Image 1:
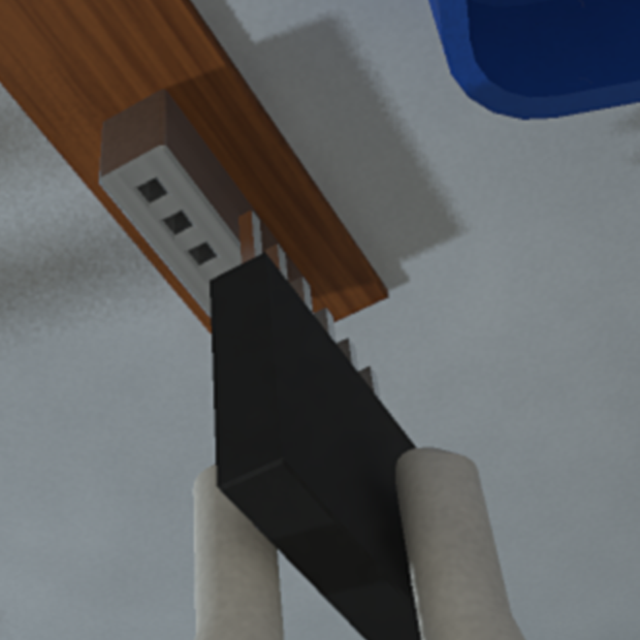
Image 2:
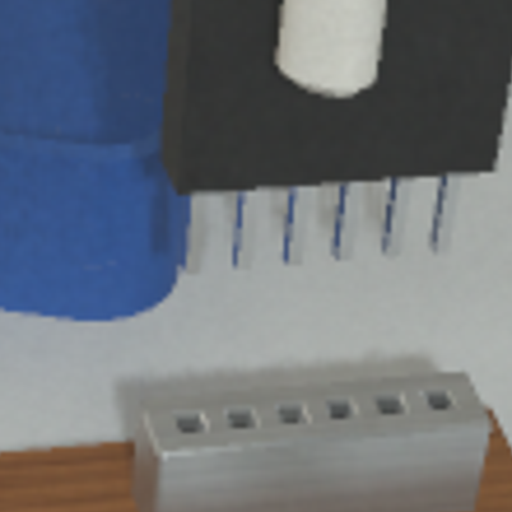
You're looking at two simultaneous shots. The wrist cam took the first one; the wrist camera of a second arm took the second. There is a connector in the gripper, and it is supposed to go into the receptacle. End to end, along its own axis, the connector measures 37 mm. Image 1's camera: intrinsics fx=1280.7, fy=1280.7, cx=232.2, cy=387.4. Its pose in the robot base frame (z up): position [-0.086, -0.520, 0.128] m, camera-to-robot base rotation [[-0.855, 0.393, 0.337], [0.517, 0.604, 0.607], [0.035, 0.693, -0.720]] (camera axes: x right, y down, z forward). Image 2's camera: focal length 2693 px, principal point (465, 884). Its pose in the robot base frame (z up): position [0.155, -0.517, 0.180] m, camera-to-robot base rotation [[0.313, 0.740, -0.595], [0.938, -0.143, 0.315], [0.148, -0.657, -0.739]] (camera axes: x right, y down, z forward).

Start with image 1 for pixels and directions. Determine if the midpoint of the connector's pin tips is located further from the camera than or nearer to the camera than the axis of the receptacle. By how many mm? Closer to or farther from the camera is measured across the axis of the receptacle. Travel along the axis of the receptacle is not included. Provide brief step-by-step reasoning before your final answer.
Image 1: leading end at (311, 299), receptacle at (214, 270)
Image 2: leading end at (317, 258), receptacle at (317, 410)
Let g be the gap along the axis, d the offset away from image 1's camera, and s the offset to the right in image 1
s ≈ 10.3 mm
In image 1 it looks 3.5 mm out along the axis: 0.63 g + 0.78 d - 0.04 s = 3.5
In image 2 it looks 14.4 mm out along the axis: 0.78 g - 0.06 d + 0.62 s = 14.4
Solving: g = 10.0 mm, d = -3.1 mm
Answer: 3.1 mm nearer

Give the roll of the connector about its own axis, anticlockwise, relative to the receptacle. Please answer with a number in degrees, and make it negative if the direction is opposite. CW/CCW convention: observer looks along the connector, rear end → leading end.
1

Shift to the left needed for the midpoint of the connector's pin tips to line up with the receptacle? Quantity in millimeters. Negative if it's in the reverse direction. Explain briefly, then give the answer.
Leading end at (311, 299), receptacle at (214, 270)
Gap along the axis ≈ 10.0 mm
Pushed straight in, it lands at (304, 241)
Its miss has a component of 91.7 px to the right
Scale that way ≈ 8.9 px/mm
Offset = 91.7 / 8.9 = 10.3 mm
Answer: 10.3

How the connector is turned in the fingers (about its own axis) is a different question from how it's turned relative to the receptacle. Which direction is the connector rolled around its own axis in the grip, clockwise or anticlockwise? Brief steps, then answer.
Across its leading end, its midline runs from (305, 302) to (317, 296)
Square in the fingers, that would run from (304, 300) to (318, 299)
So it's rolled about 30° anticlockwise
Answer: Anticlockwise

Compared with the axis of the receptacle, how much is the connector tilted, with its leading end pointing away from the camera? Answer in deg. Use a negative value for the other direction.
0
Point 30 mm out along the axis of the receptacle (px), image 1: (222, 465)
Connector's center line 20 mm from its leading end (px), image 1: (328, 435)
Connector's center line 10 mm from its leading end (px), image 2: (328, 171)
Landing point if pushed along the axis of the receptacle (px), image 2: (306, 341)
